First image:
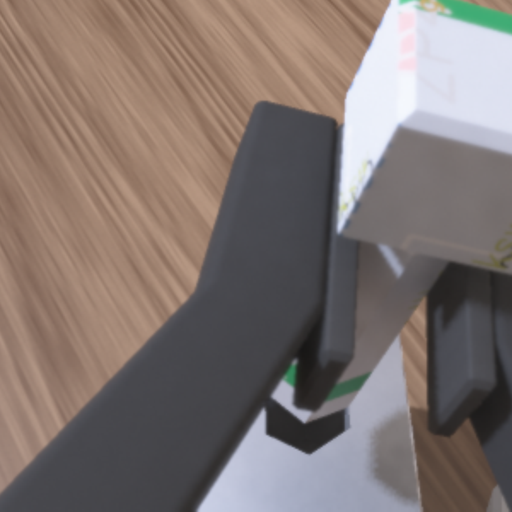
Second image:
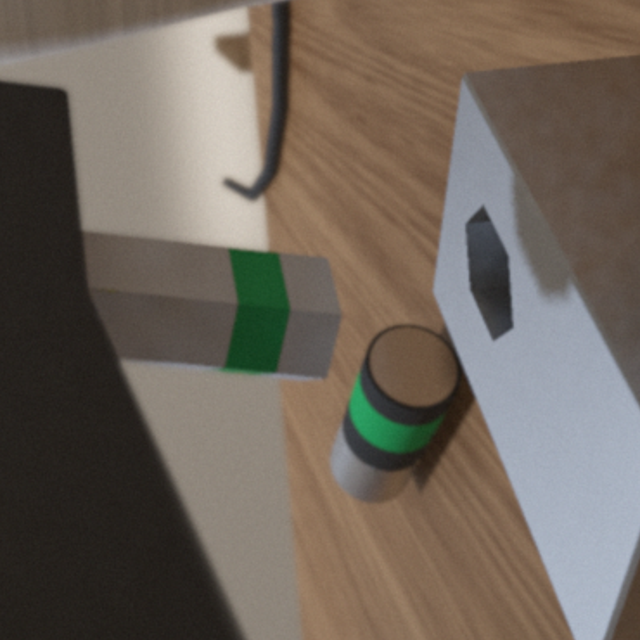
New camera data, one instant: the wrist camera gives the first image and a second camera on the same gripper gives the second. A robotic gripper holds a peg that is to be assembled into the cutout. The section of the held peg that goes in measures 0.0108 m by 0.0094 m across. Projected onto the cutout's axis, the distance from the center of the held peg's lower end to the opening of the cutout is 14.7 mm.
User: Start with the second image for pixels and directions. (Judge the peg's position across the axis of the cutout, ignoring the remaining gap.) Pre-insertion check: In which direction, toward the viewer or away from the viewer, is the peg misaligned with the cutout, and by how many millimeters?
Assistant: Toward the viewer, 2.3 mm

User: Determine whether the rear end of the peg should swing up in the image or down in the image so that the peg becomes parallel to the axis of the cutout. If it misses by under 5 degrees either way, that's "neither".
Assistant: Down

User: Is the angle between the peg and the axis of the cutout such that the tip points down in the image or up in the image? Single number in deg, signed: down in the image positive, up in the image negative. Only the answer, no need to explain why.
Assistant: +10.4

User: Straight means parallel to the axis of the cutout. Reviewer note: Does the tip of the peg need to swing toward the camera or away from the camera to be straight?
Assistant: The tip needs to swing 13.1° toward the camera.

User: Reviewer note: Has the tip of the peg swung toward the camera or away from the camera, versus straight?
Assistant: The tip has swung 13.1° away from the camera.

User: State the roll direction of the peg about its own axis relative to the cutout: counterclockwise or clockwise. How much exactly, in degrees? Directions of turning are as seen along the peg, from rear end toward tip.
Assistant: Clockwise, 7.2 degrees

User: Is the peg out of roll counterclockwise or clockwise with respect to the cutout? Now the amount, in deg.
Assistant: Clockwise, 7.2 degrees
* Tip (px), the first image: [308, 375]
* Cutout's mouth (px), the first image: [306, 407]
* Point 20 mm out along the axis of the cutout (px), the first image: [306, 322]
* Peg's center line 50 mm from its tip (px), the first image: [494, 68]
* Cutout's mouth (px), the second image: [488, 273]
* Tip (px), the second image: [313, 319]
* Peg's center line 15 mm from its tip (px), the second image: [131, 300]
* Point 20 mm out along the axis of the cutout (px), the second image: [239, 294]
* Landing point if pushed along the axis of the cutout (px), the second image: [502, 304]
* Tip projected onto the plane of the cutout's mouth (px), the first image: [308, 435]

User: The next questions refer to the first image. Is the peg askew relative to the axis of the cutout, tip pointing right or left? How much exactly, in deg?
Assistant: Left, 16.7 degrees

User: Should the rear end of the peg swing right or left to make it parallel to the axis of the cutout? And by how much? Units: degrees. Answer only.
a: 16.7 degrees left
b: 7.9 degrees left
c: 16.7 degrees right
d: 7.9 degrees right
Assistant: a
